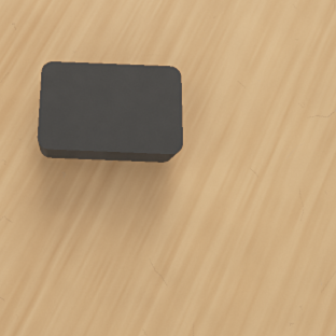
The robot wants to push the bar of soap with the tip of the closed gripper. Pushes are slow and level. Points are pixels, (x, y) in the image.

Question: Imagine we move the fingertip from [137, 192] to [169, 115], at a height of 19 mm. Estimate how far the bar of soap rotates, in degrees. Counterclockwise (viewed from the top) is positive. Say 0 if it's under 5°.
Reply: 30
